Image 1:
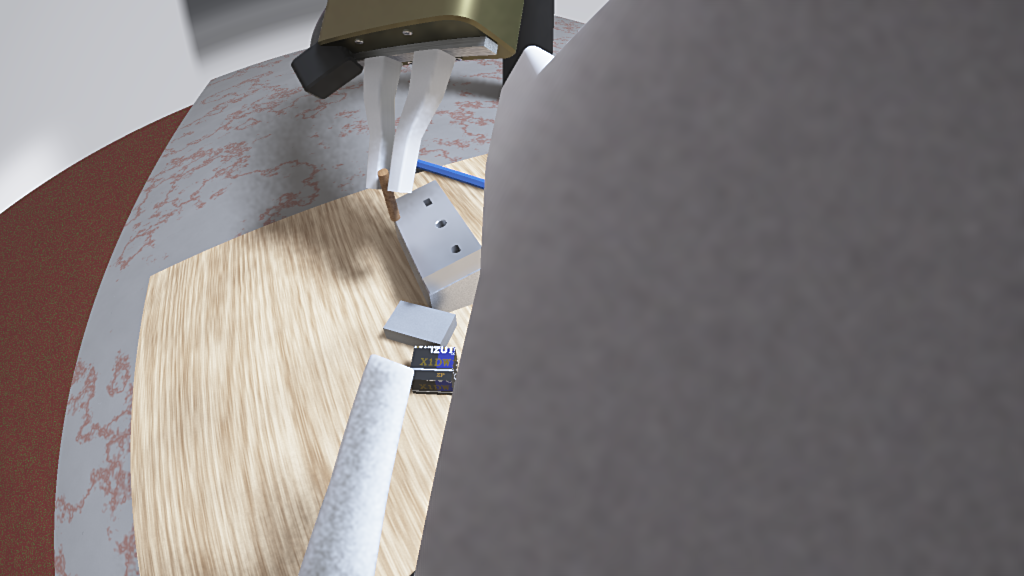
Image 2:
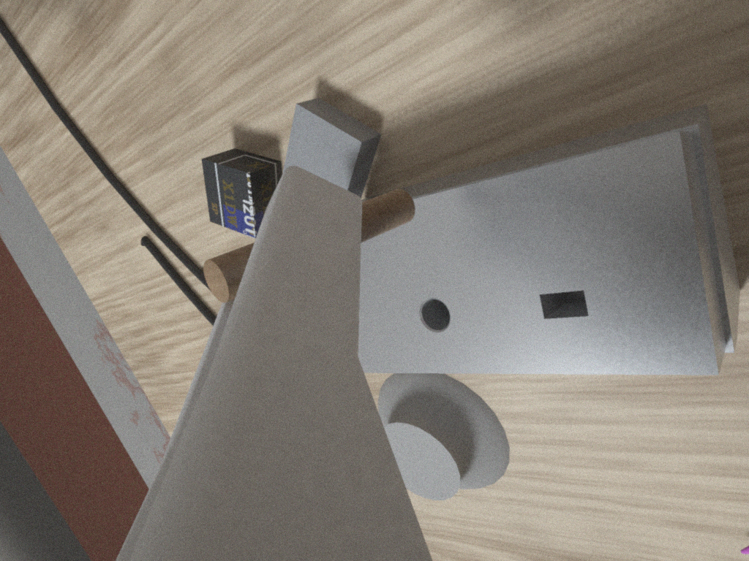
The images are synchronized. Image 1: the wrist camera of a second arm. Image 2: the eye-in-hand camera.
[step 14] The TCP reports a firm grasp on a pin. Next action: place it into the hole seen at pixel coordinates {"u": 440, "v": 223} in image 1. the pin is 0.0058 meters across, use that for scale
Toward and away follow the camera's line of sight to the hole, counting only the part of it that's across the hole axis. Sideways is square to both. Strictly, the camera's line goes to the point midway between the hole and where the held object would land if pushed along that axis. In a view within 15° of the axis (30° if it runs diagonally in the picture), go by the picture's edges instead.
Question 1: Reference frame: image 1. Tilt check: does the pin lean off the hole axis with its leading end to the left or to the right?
left

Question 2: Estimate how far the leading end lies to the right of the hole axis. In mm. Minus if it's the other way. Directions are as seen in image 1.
-22.4

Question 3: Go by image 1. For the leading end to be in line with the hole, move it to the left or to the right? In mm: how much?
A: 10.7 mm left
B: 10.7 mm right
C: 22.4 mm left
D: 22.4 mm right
D

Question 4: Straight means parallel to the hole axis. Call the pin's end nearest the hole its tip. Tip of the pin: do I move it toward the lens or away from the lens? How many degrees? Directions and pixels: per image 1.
Toward the lens, 11°

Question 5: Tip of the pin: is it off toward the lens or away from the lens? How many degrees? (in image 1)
Away from the lens, 11°

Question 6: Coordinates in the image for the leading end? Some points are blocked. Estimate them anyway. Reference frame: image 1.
(395, 217)

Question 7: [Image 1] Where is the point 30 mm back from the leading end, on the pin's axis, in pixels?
(384, 179)

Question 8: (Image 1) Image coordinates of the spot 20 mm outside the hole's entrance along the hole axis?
(430, 197)

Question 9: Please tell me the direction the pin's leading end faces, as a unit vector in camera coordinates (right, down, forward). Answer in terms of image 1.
[-0.02, 0.54, 0.84]

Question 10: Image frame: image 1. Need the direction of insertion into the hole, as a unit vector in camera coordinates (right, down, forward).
[0.19, 0.62, 0.76]

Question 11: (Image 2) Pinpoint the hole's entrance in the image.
(434, 315)

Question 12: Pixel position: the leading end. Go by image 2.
(402, 206)

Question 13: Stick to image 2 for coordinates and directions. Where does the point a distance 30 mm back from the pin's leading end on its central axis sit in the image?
(249, 268)

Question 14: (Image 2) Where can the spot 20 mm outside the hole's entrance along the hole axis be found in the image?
(374, 346)

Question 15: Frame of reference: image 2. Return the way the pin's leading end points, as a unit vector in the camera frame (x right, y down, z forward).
[0.70, -0.36, 0.61]

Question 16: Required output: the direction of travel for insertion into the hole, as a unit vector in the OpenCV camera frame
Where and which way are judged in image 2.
[0.60, -0.22, 0.77]

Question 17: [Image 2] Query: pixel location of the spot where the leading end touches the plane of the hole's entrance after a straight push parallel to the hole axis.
(442, 198)

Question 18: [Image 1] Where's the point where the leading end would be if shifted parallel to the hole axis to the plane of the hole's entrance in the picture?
(403, 234)
